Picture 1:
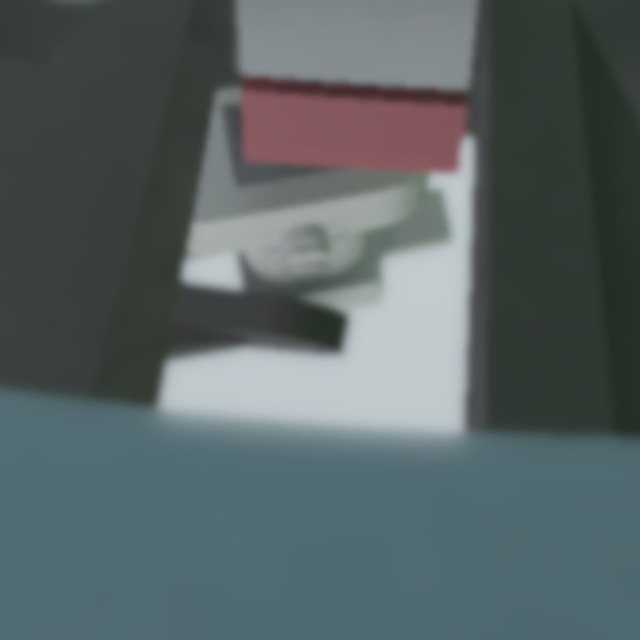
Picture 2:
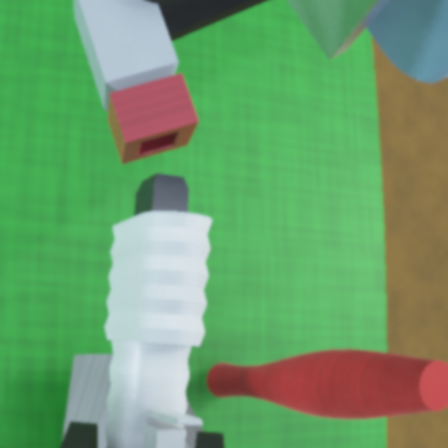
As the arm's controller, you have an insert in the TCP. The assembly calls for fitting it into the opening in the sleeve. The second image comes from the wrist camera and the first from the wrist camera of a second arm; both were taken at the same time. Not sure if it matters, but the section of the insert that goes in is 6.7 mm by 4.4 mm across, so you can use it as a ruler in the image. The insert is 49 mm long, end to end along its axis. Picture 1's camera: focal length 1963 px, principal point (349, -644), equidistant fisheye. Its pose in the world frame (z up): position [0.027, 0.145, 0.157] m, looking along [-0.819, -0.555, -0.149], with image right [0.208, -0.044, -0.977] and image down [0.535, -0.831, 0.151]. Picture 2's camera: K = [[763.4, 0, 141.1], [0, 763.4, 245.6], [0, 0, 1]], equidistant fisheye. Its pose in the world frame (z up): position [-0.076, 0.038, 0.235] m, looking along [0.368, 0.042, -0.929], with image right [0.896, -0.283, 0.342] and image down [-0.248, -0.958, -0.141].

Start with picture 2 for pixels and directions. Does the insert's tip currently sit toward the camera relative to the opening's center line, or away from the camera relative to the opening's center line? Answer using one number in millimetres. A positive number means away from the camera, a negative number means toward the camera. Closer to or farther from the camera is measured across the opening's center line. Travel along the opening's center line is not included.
-4.7

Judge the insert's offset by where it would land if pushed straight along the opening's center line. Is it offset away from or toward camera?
Toward

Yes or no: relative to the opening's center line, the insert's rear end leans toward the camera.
Yes

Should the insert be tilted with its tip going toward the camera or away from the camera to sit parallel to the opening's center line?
Toward

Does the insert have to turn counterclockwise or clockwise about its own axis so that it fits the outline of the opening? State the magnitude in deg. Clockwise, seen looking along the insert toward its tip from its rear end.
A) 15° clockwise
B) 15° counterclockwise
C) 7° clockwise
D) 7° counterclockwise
B

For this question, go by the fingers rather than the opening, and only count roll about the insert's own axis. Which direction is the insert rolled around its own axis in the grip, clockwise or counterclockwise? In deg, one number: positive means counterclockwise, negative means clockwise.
-22

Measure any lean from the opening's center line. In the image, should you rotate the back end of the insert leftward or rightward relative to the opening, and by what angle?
Rightward, 22°

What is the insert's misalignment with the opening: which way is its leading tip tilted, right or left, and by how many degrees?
Right, 22 degrees

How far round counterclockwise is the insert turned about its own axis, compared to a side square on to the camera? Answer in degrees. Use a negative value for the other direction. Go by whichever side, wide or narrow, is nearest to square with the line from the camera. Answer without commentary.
-20
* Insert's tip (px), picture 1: (281, 123)
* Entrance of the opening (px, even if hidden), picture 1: (357, 99)
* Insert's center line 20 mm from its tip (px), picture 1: (294, 188)
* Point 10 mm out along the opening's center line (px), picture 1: (354, 194)
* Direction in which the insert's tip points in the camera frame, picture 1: [-0.01, -0.58, -0.82]
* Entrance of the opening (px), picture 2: (158, 144)
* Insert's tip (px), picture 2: (162, 178)
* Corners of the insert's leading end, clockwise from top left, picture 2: (142, 180), (156, 172), (183, 176), (168, 184)
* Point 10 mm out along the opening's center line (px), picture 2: (182, 218)
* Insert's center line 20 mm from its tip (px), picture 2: (150, 345)
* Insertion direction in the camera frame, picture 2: [-0.30, -0.95, 0.10]
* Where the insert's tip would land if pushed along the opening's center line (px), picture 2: (149, 138)
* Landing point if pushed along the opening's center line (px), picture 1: (280, 71)
